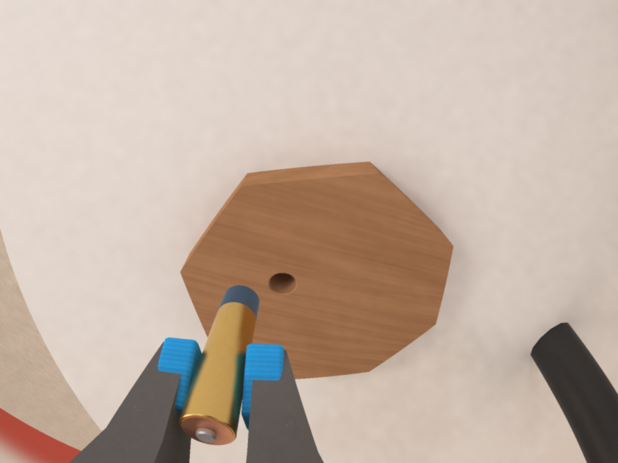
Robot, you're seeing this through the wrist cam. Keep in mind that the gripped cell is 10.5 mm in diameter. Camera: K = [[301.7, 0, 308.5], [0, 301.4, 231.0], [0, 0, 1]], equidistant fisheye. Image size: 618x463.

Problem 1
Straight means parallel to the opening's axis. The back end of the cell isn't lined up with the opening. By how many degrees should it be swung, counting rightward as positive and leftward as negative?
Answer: +2°

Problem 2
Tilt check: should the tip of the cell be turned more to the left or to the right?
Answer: left

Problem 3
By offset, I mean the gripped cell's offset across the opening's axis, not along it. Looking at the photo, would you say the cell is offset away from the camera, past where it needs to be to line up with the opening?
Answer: No

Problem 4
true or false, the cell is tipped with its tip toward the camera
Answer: false

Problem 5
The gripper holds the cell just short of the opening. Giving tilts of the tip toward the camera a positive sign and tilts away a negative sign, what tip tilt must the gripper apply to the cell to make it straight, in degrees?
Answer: +9°

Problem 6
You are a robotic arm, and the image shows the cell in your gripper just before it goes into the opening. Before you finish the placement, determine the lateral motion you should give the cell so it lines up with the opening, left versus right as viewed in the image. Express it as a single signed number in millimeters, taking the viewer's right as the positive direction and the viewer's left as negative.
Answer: +13.3 mm

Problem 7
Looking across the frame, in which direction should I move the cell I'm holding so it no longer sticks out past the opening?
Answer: To the right.
